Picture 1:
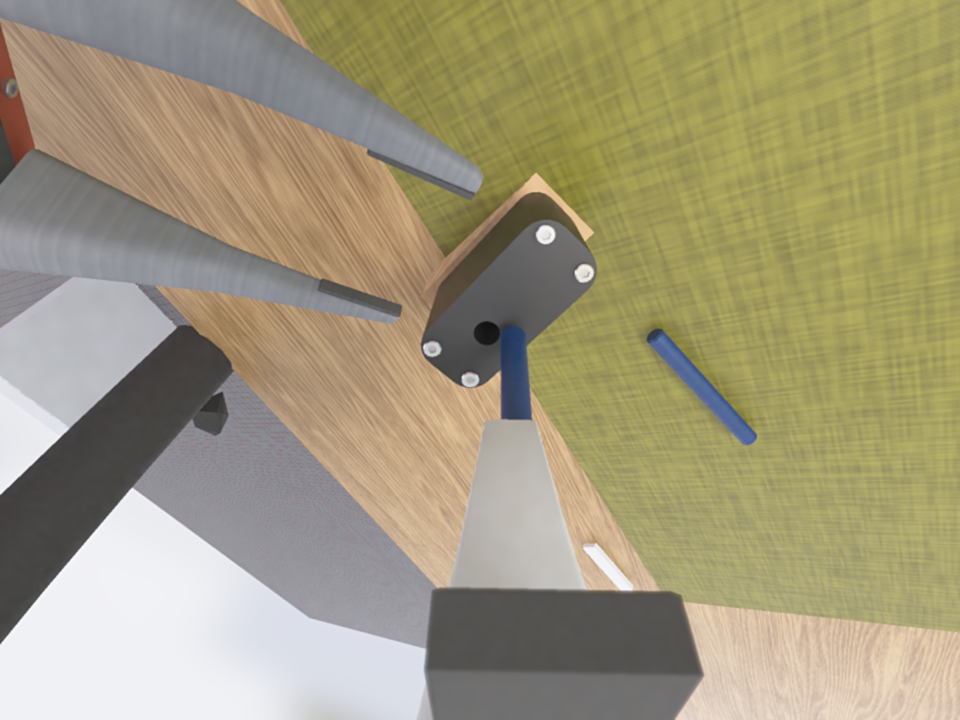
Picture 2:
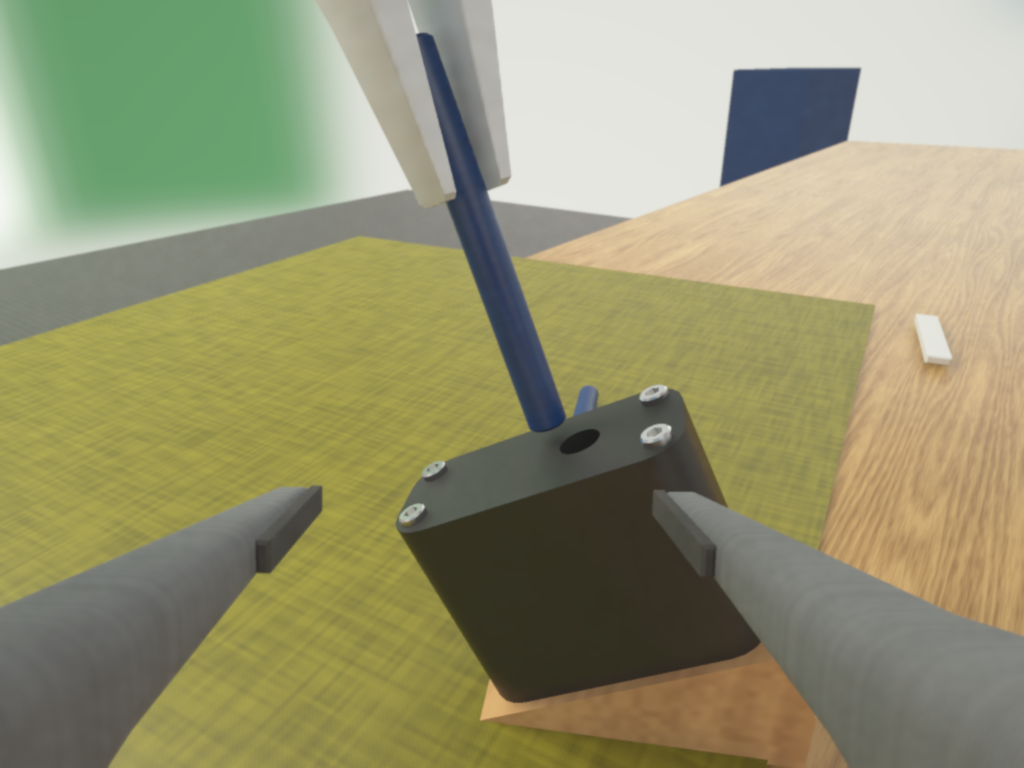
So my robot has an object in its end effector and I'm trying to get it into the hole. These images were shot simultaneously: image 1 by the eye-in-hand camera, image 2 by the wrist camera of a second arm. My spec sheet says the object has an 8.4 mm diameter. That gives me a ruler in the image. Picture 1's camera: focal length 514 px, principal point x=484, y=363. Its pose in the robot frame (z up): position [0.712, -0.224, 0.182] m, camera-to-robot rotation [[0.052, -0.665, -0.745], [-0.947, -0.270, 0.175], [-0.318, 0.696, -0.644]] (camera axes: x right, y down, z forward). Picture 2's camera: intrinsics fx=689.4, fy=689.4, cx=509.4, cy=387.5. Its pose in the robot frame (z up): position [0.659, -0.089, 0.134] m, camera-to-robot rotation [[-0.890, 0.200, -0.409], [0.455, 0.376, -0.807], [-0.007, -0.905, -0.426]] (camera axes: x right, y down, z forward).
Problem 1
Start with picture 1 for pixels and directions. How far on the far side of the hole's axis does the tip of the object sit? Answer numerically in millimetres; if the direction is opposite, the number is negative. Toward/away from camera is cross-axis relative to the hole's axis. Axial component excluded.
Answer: -0.4
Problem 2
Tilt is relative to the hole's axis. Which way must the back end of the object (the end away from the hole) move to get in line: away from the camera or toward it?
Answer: Toward it
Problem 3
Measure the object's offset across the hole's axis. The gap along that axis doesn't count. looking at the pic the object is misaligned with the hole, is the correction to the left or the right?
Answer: to the left
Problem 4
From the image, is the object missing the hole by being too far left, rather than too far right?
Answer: No
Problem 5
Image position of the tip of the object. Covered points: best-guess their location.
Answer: x=513, y=336
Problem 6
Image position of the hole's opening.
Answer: x=486, y=333
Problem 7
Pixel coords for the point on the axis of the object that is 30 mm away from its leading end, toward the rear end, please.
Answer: x=515, y=392
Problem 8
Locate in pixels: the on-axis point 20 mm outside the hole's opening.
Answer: x=485, y=360
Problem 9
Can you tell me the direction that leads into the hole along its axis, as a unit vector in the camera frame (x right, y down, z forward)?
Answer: [0.03, -0.47, 0.88]
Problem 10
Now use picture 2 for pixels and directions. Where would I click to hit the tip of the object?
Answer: x=548, y=425
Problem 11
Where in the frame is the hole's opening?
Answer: x=579, y=441
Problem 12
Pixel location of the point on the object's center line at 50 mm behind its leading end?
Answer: x=466, y=196
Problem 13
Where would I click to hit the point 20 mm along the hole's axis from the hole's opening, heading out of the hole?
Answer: x=538, y=357
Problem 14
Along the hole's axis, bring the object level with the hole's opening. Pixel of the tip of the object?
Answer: x=554, y=436
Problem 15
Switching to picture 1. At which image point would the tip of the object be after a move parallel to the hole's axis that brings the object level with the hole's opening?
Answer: x=513, y=332
